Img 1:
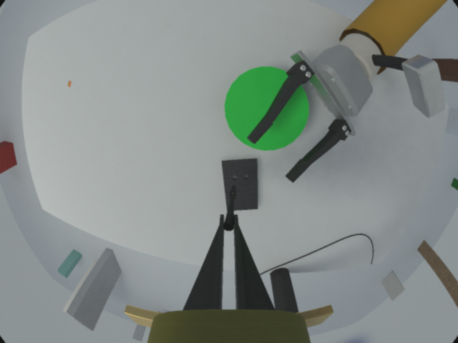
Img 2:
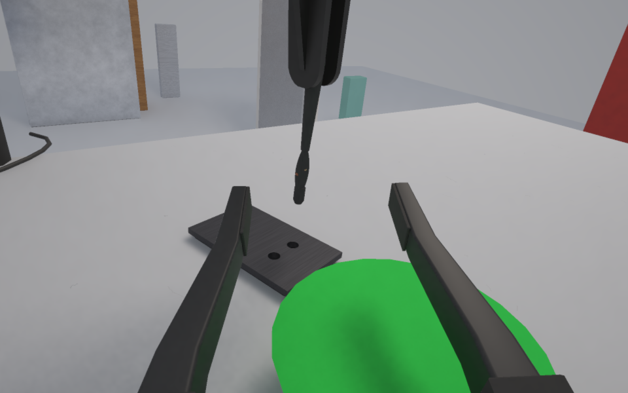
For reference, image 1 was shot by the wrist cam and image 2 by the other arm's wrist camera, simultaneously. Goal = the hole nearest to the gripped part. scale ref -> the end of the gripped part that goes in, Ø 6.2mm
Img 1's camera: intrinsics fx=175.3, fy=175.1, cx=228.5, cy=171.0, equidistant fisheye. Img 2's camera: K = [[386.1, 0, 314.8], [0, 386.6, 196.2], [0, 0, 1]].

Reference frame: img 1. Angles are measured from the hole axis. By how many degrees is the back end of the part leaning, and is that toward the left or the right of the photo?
3°, toward the left.

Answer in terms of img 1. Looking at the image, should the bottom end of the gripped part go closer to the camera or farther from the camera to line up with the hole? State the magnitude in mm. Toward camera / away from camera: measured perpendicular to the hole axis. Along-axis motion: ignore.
0.7 mm farther
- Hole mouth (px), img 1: (234, 177)
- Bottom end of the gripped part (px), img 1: (233, 186)
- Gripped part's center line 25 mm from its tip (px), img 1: (232, 197)
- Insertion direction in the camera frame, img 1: [0.03, -0.39, 0.92]
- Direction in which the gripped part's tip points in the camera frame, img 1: [0.08, -0.39, 0.92]
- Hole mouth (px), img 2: (292, 244)
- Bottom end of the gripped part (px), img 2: (298, 203)
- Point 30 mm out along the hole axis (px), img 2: (296, 199)
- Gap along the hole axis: 28.0 mm
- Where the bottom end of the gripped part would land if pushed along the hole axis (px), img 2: (294, 244)
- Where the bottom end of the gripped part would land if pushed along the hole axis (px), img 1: (233, 177)
